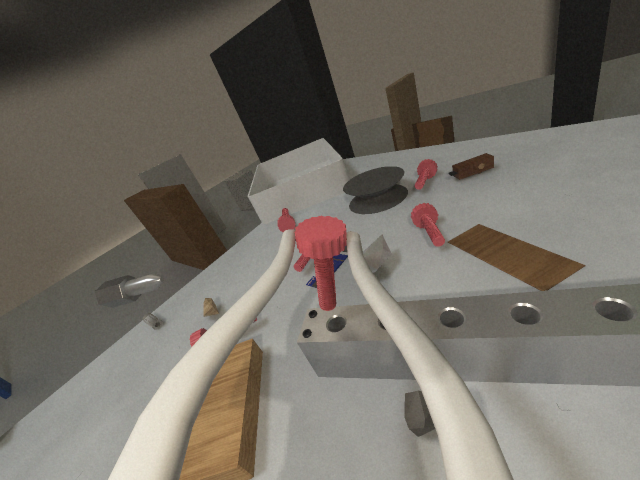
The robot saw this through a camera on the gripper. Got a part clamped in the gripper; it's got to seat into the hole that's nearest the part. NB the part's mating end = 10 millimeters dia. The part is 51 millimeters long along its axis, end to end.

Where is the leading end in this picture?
x=327, y=304

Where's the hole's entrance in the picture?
x=336, y=323

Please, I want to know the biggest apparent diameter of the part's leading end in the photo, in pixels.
17 px

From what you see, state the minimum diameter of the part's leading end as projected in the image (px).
13 px

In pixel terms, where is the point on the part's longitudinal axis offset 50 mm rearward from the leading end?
x=320, y=230

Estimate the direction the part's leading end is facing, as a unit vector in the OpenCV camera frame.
[0.08, 0.82, 0.56]

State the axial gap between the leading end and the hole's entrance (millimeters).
14.0 mm

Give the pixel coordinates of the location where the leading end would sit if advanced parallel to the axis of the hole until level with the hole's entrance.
x=335, y=320

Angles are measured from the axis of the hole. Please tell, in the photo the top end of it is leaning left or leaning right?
right

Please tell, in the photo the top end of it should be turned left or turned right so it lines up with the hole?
left

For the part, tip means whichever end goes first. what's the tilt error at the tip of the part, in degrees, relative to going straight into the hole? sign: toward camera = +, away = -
-7°

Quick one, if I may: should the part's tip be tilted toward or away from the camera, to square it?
Toward

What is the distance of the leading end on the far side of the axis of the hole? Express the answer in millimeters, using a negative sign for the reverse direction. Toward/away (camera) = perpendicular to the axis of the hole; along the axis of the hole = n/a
1.9
